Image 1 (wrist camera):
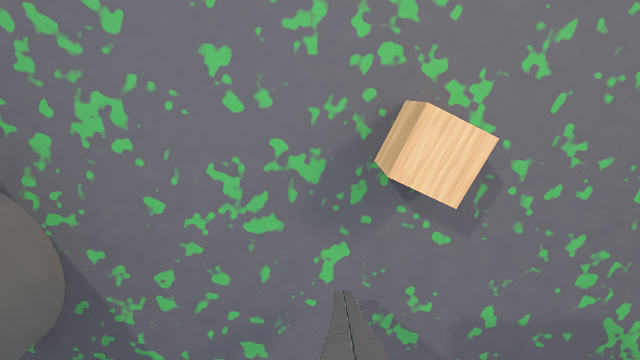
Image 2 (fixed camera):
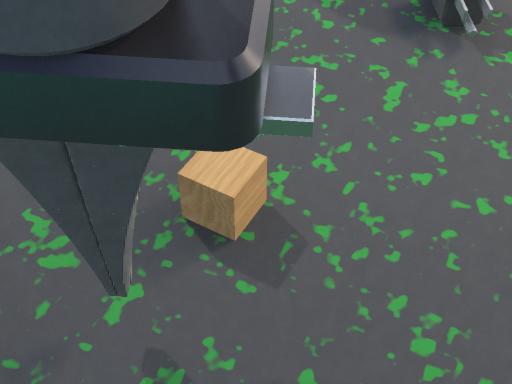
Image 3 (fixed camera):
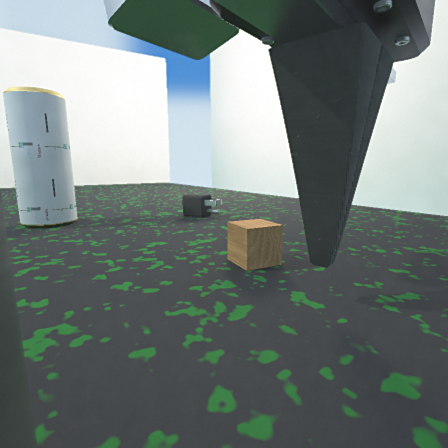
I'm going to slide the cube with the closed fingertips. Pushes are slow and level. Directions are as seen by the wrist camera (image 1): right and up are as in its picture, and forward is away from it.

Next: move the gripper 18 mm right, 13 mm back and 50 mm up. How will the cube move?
It slides, and turns clockwise by about 25° (seen from above).

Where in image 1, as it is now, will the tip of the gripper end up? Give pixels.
[398, 164]

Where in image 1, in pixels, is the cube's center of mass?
[429, 150]

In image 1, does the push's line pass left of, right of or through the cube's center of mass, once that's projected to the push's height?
Left of it
